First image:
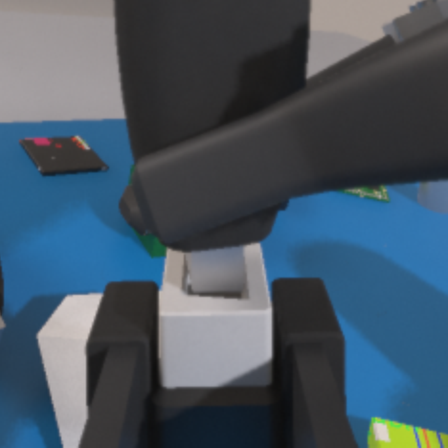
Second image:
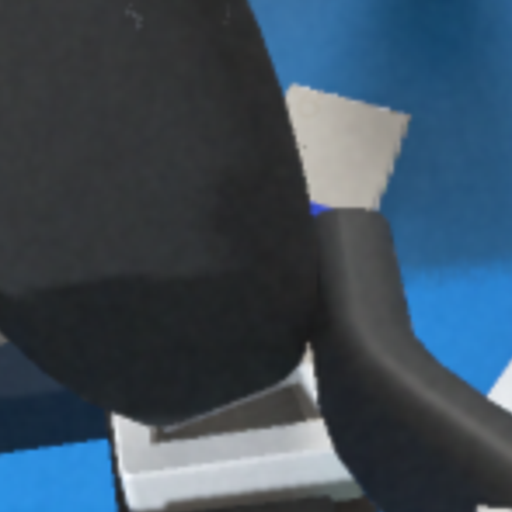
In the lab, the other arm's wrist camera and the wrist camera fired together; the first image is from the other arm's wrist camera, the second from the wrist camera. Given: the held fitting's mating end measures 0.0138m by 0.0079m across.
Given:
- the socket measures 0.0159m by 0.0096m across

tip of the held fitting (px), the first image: (211, 267)
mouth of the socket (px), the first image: (214, 272)
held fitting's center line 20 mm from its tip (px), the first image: (209, 156)
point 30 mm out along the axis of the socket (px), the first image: (211, 92)
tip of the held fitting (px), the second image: (222, 374)
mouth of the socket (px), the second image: (231, 384)
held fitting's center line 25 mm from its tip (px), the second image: (148, 237)
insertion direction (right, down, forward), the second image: [0.19, 0.54, 0.82]
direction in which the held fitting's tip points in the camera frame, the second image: [0.37, 0.51, 0.78]
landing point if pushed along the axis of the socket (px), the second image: (223, 380)
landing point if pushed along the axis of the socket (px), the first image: (211, 274)
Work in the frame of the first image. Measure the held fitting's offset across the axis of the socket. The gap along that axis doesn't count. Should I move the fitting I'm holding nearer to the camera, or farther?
I should move it farther.
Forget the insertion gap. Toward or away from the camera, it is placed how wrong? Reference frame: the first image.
Too much toward the camera
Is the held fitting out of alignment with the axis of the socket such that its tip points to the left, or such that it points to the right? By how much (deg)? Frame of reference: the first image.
0°
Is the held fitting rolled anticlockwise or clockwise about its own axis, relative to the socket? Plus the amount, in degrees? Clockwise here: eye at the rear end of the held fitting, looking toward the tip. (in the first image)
9° anticlockwise
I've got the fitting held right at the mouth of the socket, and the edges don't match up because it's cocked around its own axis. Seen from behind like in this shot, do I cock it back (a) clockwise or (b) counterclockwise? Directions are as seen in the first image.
a
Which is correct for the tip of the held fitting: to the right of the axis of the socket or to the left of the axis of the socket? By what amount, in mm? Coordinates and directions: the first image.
0 mm
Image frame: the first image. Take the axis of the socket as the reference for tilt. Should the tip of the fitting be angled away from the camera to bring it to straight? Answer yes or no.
no
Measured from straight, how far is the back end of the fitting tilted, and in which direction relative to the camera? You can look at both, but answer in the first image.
11°, toward the camera
